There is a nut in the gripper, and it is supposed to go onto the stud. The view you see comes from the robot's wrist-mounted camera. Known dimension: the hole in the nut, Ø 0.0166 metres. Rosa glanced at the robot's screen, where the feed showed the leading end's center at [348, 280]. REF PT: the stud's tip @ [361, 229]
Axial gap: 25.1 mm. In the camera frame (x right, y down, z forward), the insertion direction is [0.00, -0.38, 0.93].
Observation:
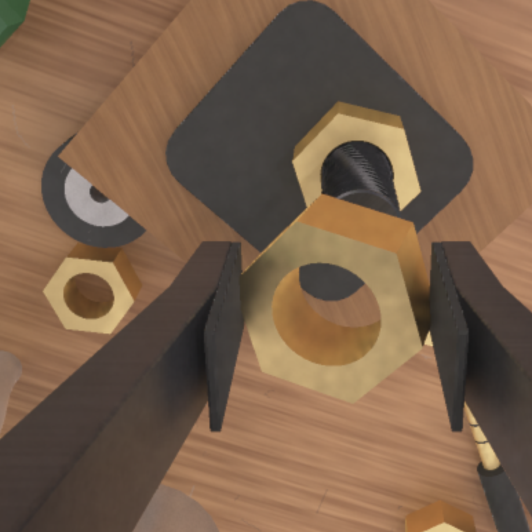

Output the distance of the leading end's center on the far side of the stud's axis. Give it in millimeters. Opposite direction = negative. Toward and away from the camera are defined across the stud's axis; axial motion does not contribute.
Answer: -1
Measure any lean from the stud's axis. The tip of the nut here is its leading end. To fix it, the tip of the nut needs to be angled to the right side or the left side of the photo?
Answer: It needs to be angled to the left side.
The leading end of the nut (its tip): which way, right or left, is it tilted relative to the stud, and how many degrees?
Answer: Right, 15°
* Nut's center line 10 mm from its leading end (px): [332, 305]
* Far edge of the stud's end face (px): [363, 265]
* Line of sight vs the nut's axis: 27°
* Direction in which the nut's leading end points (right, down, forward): [0.25, -0.37, 0.89]
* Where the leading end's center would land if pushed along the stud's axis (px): [346, 227]
